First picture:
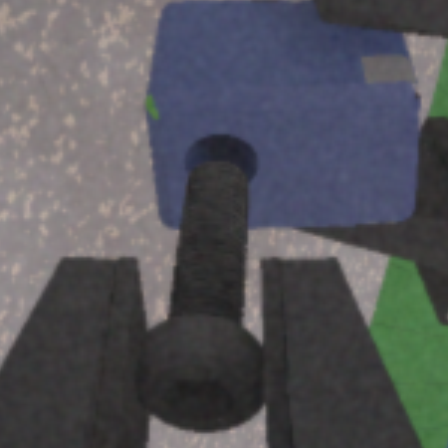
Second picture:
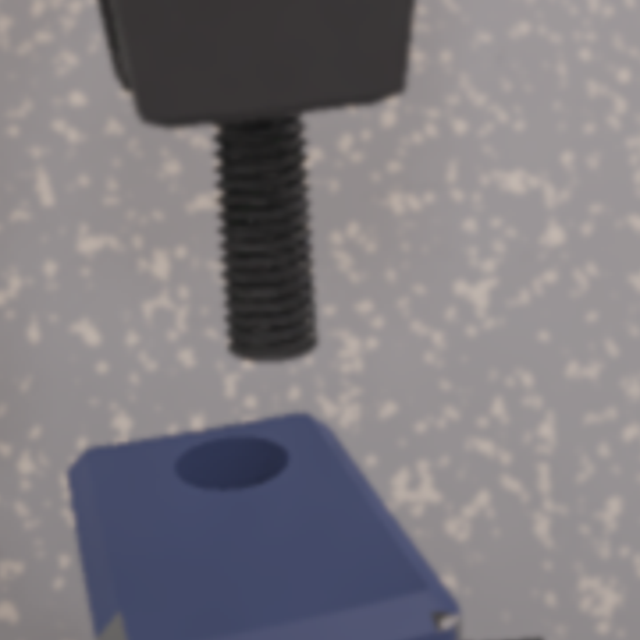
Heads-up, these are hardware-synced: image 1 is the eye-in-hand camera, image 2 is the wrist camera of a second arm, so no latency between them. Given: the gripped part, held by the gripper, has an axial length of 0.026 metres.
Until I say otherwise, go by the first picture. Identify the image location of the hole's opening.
(221, 163)
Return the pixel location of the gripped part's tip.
(218, 184)
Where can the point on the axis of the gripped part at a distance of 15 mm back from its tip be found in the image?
(207, 295)
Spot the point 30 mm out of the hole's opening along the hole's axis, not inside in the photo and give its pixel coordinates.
(216, 396)
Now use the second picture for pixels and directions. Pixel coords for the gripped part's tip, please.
(272, 347)
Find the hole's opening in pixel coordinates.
(231, 462)
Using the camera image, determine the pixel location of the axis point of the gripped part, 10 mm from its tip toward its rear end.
(262, 194)
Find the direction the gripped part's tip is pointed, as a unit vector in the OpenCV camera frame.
[0.03, 0.99, 0.13]
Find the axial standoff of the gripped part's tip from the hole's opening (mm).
8
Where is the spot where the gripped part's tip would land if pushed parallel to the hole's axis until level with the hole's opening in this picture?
(284, 452)
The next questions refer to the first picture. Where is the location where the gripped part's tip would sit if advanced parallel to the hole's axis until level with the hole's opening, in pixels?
(219, 136)
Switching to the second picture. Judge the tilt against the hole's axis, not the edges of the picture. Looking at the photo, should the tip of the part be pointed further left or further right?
It should be pointed further right.
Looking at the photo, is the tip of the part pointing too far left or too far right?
It's pointing too far left.
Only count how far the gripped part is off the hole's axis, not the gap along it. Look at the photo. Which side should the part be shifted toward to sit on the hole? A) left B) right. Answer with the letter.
A
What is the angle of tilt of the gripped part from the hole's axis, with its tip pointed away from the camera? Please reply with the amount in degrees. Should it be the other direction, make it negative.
-2
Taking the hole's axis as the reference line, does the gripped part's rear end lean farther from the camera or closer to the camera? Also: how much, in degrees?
2 deg farther
